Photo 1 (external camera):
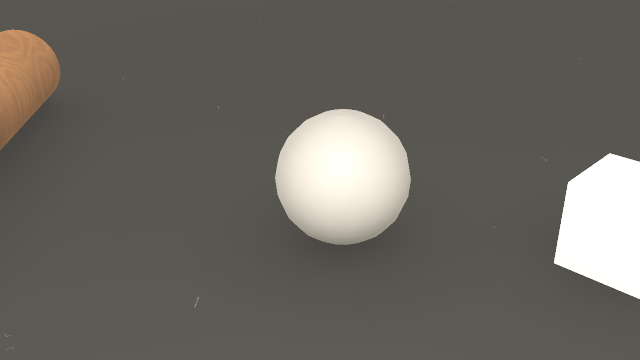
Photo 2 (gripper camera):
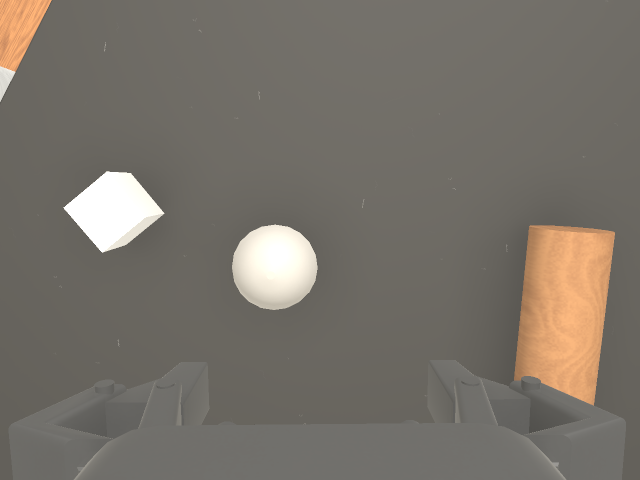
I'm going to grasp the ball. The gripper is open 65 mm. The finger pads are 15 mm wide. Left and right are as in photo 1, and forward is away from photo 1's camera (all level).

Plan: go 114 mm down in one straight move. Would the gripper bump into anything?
Yes
